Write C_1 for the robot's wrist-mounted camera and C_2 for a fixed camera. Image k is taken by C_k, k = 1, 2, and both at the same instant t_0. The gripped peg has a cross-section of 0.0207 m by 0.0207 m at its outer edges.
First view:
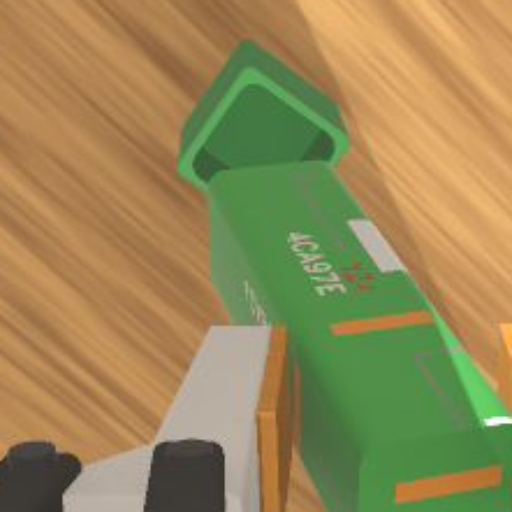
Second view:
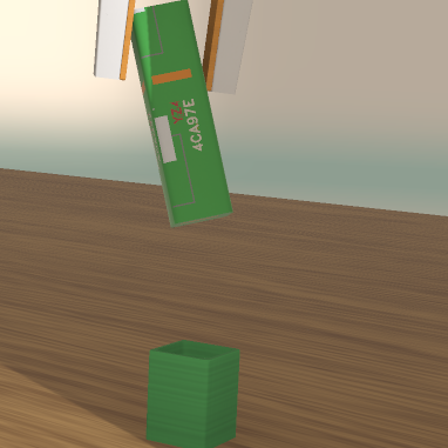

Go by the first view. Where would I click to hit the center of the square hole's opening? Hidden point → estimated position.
(264, 156)
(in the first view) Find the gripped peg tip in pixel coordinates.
(271, 224)
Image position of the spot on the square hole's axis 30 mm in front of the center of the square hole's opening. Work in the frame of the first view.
(269, 198)
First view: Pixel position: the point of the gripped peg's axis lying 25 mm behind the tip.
(317, 301)
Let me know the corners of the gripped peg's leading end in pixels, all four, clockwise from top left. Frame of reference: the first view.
(206, 171), (334, 157), (332, 273), (210, 290)
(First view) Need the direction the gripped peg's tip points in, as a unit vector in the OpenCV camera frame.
[-0.33, -0.56, 0.76]
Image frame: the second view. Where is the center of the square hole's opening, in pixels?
(195, 349)
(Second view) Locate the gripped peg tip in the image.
(201, 219)
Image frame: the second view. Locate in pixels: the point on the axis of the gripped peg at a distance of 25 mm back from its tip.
(186, 150)
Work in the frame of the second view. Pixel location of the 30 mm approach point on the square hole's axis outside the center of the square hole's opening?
(199, 265)
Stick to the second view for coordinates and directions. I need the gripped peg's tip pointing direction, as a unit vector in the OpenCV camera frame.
[0.21, 0.98, -0.03]
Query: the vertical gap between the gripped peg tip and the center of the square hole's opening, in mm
46.2
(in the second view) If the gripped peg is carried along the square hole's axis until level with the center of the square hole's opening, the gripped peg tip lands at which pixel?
(195, 349)
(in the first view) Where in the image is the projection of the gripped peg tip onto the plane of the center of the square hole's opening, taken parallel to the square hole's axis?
(263, 155)
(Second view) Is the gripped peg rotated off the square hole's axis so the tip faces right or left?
right
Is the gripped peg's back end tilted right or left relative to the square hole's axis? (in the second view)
left
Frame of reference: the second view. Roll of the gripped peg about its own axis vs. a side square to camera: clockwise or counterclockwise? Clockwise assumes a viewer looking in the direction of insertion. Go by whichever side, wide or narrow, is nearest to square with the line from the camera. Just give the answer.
counterclockwise
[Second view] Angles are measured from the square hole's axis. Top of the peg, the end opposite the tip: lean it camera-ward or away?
Camera-ward
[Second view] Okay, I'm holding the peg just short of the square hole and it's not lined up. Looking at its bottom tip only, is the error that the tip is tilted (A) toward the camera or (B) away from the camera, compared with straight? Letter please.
A
